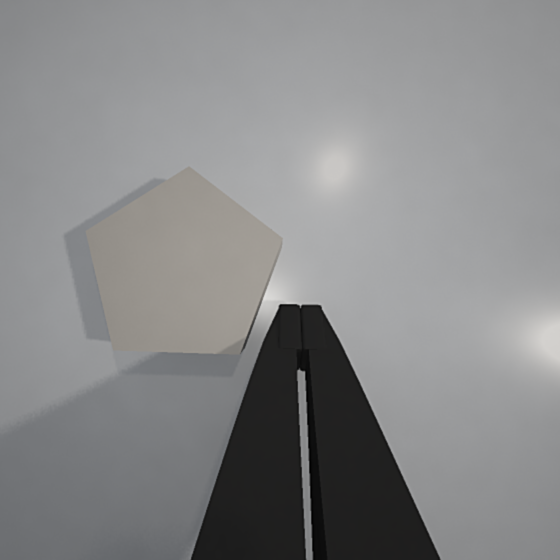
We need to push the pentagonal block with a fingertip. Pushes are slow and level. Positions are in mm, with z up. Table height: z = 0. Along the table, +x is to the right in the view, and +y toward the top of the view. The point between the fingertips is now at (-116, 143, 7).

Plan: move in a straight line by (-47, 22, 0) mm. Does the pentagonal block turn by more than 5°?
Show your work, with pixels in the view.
The push goes from (298, 316) to (193, 267).
In the view, it goes mostly left.
The center of mass is at (189, 269).
The push's line passes through the center of mass.
Pushing left, through the center of mass, slides it with almost no turn.
Answer: No.

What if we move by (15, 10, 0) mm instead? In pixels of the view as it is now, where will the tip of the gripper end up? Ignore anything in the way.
(331, 294)
